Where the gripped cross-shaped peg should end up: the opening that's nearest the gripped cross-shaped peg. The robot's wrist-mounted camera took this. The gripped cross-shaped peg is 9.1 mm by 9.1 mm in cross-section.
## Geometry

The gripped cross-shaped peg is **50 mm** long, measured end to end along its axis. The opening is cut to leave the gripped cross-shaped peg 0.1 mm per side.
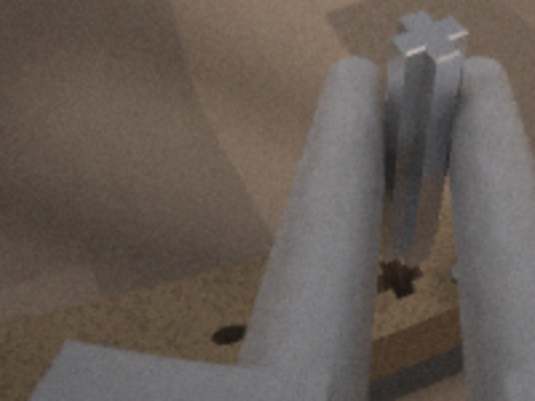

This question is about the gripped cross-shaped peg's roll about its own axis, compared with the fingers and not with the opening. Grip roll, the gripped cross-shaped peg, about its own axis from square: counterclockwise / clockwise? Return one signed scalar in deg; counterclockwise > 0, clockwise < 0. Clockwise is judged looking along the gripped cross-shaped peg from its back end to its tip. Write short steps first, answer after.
Across its tip, its midline runs from [383, 255] to [426, 235]
Square in the fingers, that would run from [380, 244] to [430, 246]
So it's rolled about 31° counterclockwise
Answer: +31
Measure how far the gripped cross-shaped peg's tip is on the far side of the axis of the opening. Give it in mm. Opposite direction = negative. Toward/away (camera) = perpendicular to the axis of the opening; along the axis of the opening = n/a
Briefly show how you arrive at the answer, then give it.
Tip at [405, 245], opening at [397, 277]
Gap along the axis ≈ 18.5 mm
Pushed straight in, it lands at [407, 294]
Its miss has a component of 17.4 px closer to the camera
Scale that way ≈ 4.49 px/mm
Offset = 17.4 / 4.49 = 3.9 mm
Answer: -3.9
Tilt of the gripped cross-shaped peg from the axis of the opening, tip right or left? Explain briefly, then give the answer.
Tip at [405, 245]
50 mm back along its center line: [430, 35]
If it were straight, that would be at [395, 36]
The difference has a component of 35.0 px right
At about 8.18 px/mm, that's 35.0 / 8.18 = 4.3 mm
Its back end leans asin(4.3 / 50) = 5° that way, so its tip points left
Answer: Left
